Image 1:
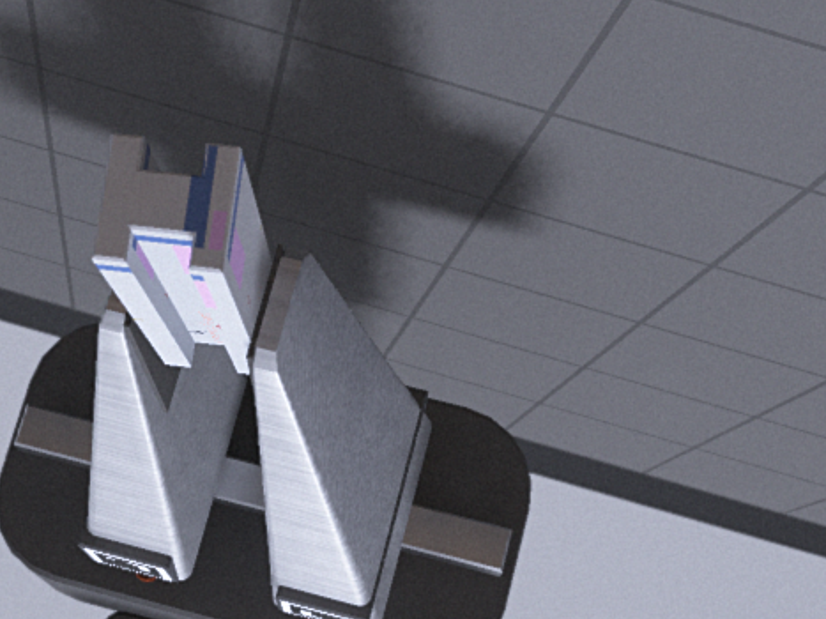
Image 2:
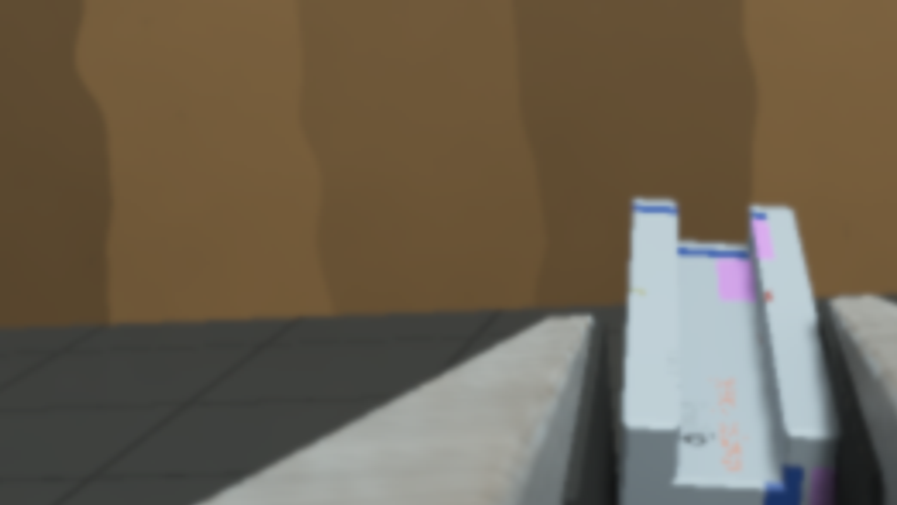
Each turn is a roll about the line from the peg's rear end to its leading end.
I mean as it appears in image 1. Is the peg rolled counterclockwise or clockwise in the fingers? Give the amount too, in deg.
counterclockwise, 8°
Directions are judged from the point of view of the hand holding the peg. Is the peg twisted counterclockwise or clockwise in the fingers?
clockwise
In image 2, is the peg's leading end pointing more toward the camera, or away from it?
away
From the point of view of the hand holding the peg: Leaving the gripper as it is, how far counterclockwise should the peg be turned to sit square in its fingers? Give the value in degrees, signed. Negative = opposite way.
8
